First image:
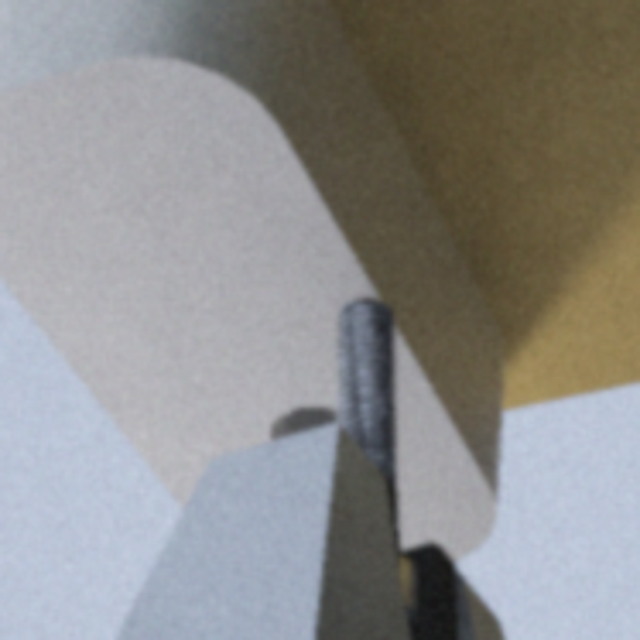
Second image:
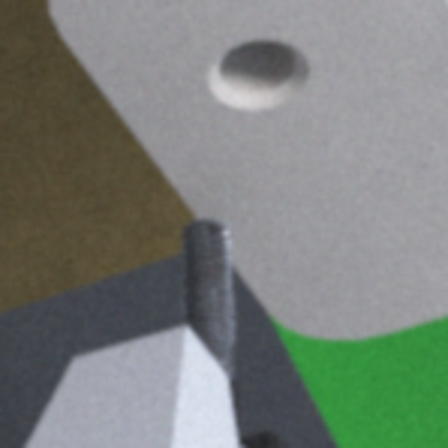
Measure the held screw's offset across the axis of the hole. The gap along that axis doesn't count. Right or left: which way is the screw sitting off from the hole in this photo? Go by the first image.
right
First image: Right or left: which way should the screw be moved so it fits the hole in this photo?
left
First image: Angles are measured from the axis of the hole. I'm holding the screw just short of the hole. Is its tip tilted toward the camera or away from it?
Toward the camera.
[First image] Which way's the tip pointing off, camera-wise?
Toward the camera.
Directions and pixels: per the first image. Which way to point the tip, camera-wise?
Away from the camera.
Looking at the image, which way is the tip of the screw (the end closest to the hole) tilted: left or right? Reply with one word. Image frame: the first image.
left
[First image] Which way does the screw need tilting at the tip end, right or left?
Right
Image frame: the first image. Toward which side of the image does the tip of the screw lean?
Left
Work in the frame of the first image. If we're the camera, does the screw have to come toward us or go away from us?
away from us
